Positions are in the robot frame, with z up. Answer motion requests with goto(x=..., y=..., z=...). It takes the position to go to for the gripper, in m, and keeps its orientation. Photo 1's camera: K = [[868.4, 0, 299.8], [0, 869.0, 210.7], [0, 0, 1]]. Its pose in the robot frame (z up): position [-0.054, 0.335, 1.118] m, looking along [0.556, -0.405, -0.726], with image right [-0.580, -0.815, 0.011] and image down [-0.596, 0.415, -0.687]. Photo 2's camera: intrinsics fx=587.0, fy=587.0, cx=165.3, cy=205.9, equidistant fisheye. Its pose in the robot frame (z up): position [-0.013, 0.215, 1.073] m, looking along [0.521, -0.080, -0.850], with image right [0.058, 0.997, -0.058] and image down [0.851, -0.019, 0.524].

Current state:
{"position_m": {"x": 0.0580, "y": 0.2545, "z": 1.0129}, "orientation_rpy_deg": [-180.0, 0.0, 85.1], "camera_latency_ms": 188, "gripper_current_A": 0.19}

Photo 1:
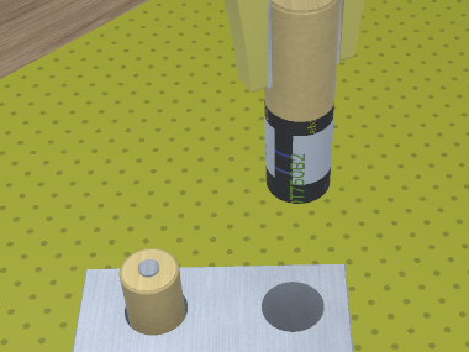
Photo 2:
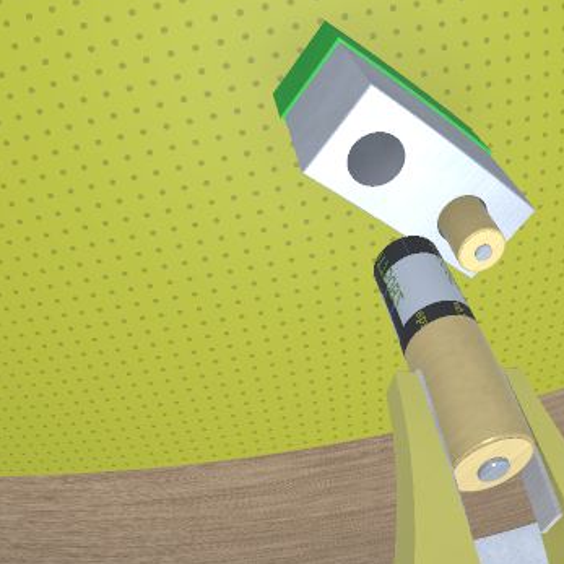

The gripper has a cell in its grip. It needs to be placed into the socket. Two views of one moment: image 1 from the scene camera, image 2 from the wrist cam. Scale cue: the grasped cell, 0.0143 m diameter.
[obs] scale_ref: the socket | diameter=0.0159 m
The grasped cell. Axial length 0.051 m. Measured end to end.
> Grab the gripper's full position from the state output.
{"x": 0.0580, "y": 0.2545, "z": 1.0129}
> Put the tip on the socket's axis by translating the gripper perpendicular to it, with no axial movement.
goto(x=0.0550, y=0.2578, z=1.0129)
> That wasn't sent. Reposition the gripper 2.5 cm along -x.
goto(x=0.0330, y=0.2545, z=1.0129)
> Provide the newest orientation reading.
[-180.0, 0.0, 85.1]
